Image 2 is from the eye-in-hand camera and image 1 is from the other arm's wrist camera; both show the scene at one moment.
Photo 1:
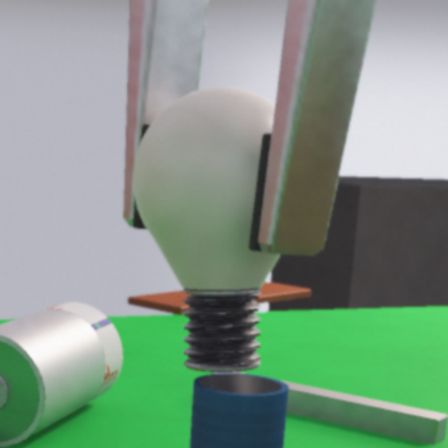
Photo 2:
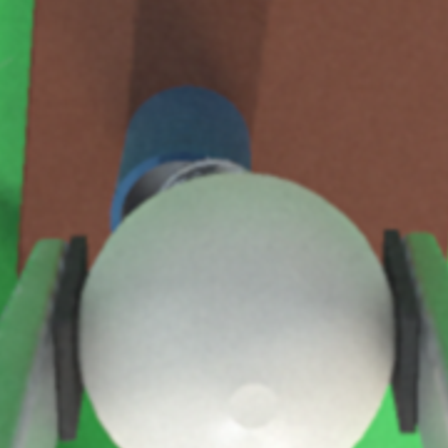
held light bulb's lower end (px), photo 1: (221, 366)
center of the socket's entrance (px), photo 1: (241, 384)
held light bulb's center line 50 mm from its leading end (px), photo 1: (221, 121)
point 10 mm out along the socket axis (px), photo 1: (244, 337)
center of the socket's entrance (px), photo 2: (182, 220)
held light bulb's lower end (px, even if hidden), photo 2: (210, 213)
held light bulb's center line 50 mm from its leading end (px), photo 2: (247, 378)
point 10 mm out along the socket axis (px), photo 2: (179, 247)
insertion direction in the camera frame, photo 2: [-0.03, -0.24, 0.97]
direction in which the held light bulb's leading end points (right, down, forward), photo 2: [-0.11, -0.22, 0.97]
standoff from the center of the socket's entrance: 3.1 mm
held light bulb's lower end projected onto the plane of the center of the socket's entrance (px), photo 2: (211, 205)
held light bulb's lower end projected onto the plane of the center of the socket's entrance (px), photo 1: (220, 380)
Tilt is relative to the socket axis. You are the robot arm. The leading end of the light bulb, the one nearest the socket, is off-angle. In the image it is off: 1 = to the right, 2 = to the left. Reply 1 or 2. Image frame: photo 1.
1
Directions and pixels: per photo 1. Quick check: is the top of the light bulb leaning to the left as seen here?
Yes.
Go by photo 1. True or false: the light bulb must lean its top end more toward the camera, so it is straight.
True
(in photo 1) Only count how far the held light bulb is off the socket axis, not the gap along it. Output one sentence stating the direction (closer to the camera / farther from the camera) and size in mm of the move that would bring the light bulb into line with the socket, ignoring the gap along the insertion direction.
Move it 1.7 mm closer to the camera.
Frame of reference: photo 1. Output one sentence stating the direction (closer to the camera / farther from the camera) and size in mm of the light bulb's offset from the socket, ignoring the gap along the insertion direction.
The light bulb is 1.7 mm farther from the camera.
